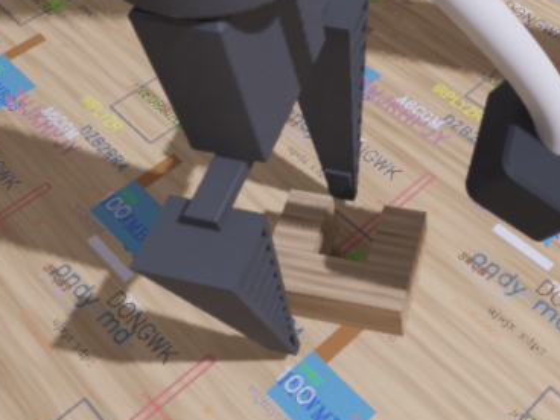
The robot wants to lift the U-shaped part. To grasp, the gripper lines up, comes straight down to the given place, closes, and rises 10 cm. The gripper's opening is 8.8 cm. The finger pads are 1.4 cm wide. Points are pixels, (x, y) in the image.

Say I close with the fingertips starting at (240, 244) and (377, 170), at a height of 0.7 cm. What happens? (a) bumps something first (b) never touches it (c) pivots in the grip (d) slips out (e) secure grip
d
